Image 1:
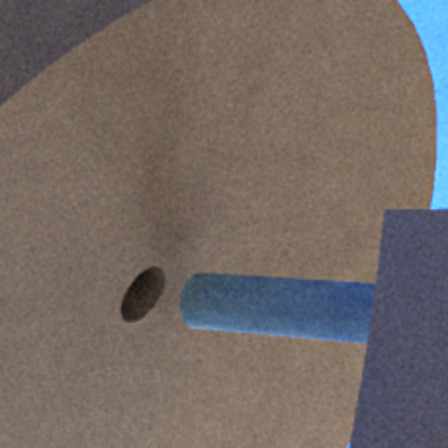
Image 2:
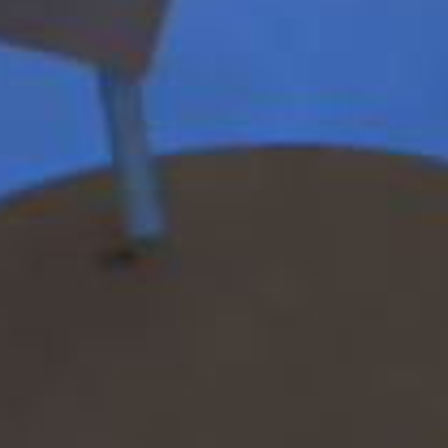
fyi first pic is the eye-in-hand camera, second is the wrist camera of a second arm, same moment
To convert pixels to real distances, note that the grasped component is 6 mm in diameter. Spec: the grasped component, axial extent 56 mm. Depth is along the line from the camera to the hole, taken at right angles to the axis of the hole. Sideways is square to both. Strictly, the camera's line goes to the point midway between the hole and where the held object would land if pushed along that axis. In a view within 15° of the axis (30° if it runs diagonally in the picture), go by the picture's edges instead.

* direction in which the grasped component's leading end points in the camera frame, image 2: [0.17, 0.98, 0.11]
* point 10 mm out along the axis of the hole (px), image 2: (105, 200)
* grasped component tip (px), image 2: (144, 234)
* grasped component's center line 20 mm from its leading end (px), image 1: (349, 311)
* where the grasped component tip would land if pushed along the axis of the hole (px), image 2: (148, 255)

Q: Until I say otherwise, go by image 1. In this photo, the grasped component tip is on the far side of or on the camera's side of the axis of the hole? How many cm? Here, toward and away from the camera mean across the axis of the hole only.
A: far side, 0.46 cm

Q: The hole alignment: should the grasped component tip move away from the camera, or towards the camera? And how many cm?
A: towards, 0.46 cm
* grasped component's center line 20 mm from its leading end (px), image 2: (122, 104)
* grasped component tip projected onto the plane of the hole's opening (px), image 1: (174, 286)
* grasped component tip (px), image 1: (198, 300)
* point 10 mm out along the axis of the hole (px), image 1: (213, 336)
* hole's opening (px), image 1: (143, 294)
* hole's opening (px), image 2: (114, 259)

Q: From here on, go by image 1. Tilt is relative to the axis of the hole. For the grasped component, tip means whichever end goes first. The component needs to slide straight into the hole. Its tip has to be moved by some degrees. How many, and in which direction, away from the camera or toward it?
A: 14 degrees, toward the camera.

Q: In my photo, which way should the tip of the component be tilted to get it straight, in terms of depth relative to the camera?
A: Toward the camera

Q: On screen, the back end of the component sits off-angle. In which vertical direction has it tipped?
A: Up

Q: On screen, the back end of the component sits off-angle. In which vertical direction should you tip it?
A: Down

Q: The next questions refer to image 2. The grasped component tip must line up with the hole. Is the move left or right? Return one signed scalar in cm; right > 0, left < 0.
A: -0.52

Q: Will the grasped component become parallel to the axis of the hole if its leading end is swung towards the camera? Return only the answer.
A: no
